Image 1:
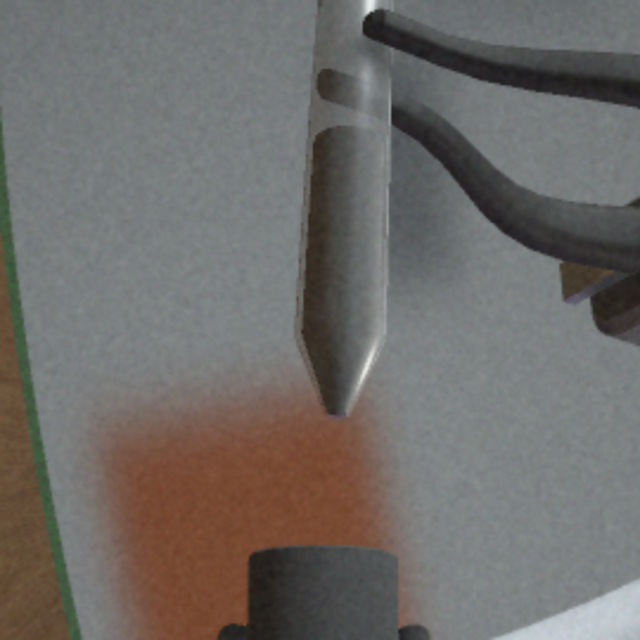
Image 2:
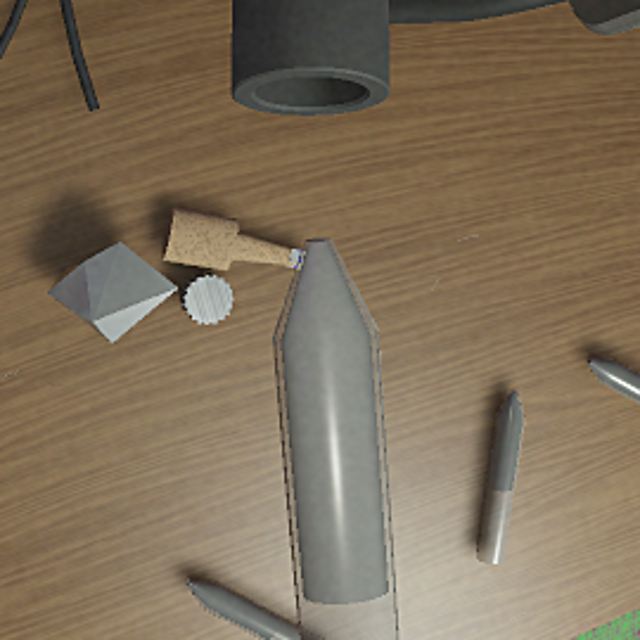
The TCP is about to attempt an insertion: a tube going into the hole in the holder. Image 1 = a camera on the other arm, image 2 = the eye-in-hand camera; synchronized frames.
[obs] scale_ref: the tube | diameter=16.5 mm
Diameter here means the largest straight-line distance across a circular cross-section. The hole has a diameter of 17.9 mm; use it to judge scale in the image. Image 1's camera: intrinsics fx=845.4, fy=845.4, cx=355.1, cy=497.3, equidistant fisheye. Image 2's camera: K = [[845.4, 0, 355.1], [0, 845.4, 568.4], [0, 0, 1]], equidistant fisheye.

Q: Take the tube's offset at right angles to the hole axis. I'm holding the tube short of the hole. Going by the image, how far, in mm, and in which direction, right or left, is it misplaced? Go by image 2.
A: 1.0 mm, right
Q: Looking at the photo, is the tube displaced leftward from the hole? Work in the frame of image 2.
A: No
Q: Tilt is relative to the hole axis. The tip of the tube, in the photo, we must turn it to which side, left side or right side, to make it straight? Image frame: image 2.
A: right
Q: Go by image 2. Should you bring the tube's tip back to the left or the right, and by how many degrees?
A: The right, 3.7°
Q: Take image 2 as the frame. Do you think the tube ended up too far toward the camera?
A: Yes
